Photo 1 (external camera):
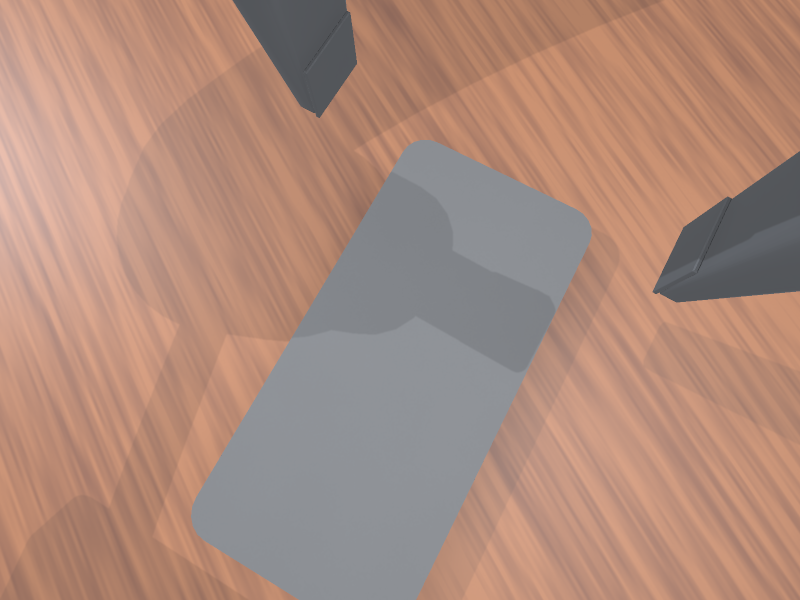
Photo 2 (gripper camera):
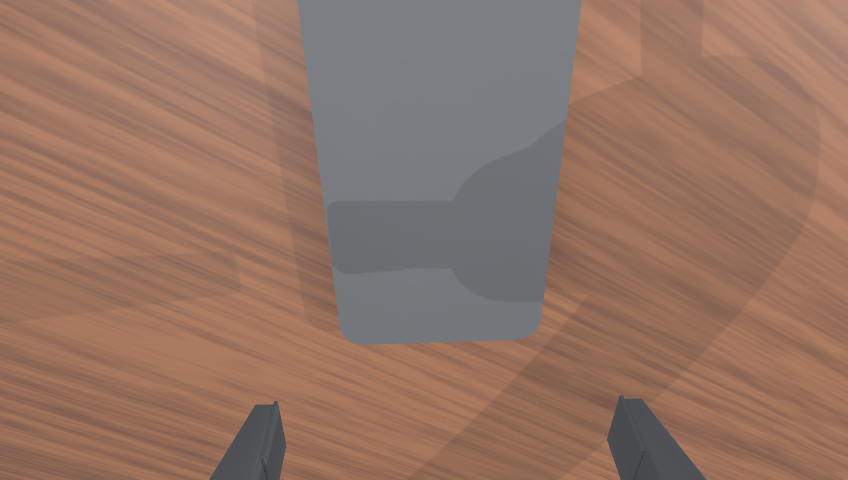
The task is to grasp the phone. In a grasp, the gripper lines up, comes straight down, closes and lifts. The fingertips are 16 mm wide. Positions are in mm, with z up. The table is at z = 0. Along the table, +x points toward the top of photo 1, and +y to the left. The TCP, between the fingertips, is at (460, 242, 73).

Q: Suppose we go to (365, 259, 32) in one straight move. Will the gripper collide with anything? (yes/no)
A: no
